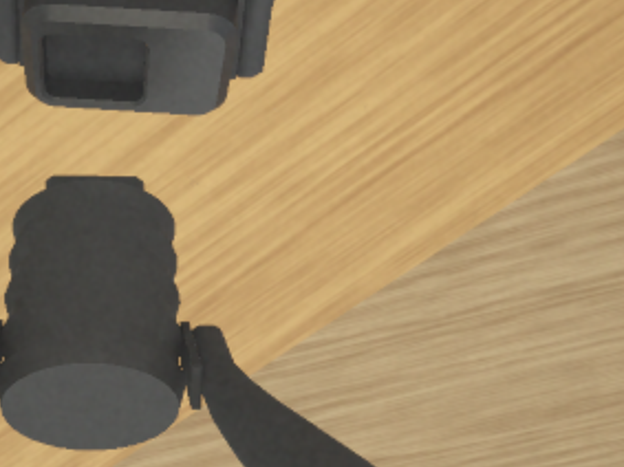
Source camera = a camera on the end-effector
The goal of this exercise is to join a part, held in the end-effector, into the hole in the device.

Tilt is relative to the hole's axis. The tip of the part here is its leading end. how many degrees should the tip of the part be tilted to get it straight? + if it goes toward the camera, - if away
+11.1°

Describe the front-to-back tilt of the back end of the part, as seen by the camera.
Leaning toward the camera

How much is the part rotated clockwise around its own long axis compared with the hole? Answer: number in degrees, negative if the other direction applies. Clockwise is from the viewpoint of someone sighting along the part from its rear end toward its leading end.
0.0

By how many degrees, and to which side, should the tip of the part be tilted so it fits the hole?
2.9° to the right

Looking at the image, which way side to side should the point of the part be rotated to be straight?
Right

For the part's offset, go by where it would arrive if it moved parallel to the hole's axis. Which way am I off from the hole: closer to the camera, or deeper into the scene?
Deeper into the scene.

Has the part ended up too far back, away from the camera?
Yes

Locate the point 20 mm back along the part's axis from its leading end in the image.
(92, 287)

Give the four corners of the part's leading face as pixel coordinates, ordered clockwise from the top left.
(47, 174), (142, 176), (138, 238), (49, 236)

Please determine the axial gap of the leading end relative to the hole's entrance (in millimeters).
24.5

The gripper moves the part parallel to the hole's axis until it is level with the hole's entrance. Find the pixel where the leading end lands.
(103, 111)
